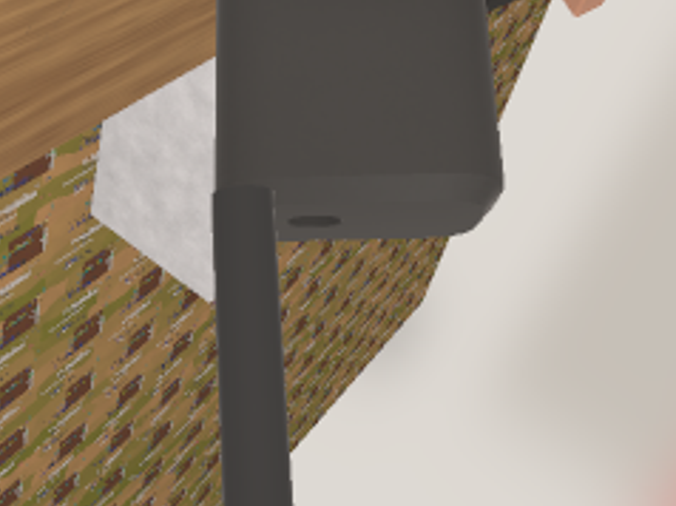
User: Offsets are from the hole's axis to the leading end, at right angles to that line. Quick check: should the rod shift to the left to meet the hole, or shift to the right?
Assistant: It should shift to the right.

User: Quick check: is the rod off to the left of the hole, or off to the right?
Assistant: It's off to the left.

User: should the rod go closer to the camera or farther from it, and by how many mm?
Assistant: farther from the camera, 26 mm

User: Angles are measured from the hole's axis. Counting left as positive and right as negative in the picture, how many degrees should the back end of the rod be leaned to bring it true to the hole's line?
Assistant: 3°

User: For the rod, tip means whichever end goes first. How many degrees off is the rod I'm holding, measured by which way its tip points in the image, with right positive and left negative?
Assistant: -3°
